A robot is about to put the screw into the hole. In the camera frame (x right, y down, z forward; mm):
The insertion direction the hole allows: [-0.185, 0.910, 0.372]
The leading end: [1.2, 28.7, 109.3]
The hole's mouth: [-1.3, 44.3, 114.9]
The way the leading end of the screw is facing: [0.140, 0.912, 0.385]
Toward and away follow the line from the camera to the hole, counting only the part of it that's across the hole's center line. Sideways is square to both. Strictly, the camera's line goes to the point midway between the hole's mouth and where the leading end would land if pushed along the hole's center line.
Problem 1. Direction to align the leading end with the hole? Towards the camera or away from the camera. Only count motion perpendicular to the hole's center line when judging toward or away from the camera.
Towards
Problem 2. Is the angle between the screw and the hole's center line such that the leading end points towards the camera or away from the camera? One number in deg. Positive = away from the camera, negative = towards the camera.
3.6
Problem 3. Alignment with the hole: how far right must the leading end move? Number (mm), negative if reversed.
0.7
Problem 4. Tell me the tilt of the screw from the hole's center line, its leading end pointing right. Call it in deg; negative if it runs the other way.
18.4
